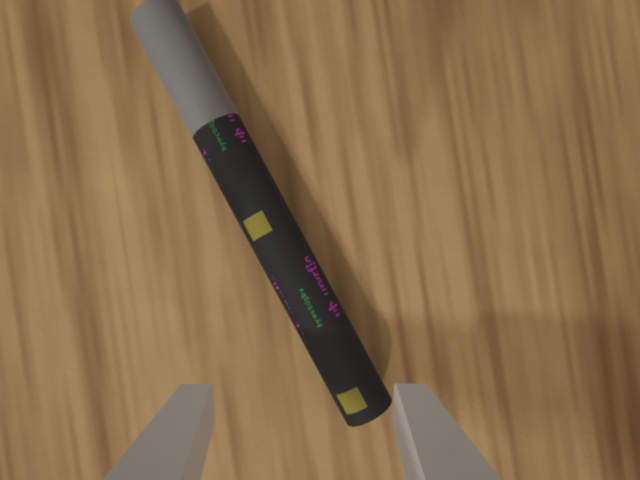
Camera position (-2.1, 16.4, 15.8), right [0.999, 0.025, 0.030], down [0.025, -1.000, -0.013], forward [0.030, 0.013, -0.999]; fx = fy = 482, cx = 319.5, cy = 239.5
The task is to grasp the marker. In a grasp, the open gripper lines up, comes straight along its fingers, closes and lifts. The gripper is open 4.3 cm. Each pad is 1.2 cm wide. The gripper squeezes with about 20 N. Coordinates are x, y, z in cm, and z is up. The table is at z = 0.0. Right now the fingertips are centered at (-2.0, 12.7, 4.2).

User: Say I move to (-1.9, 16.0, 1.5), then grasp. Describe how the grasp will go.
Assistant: It slips out of the fingers as they lift.

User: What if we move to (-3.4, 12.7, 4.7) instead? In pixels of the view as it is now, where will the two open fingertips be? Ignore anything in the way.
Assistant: (149, 407) and (338, 406)

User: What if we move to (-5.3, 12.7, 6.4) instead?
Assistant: (17, 435) and (245, 434)

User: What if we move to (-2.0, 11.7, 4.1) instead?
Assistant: (213, 438) and (391, 438)

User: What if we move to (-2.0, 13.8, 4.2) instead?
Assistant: (215, 354) and (394, 354)
